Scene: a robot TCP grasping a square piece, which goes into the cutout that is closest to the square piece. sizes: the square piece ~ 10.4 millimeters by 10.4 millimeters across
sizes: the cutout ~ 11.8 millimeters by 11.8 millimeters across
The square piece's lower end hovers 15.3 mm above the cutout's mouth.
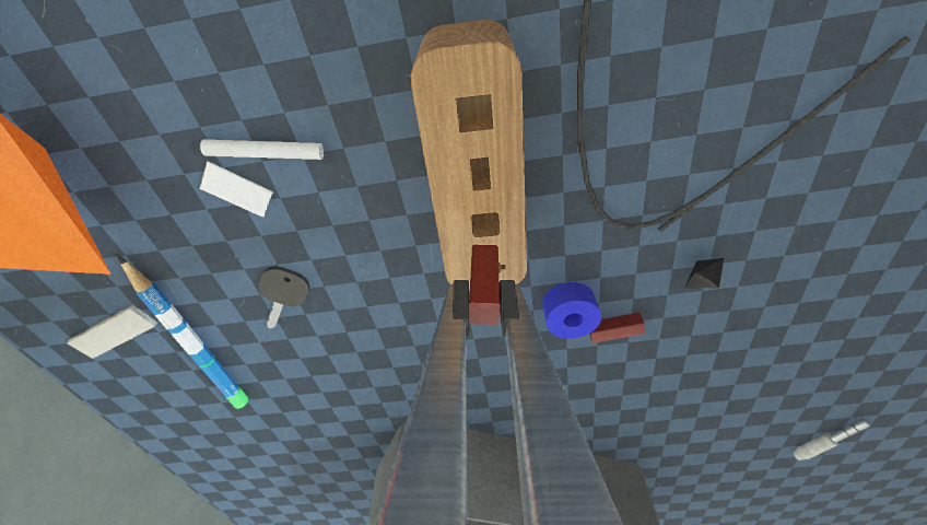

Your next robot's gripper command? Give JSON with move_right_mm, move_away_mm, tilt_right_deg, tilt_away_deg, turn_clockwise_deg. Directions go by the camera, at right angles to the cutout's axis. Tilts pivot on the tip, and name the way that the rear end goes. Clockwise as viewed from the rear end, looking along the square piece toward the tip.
{"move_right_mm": 1.2, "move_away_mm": -4.2, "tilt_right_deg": 3, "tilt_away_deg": 0, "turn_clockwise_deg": -6}
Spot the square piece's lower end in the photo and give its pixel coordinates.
(484, 255)
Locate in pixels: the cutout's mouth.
(485, 225)
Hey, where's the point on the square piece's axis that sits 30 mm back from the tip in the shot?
(484, 308)
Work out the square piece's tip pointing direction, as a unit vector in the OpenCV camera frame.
[0.05, -0.63, 0.78]
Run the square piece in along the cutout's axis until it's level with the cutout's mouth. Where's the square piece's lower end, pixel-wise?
(483, 233)
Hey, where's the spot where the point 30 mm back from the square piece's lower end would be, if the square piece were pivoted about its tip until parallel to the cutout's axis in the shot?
(488, 308)
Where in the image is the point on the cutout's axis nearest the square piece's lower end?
(487, 246)
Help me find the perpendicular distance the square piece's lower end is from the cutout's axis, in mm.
4.3 mm
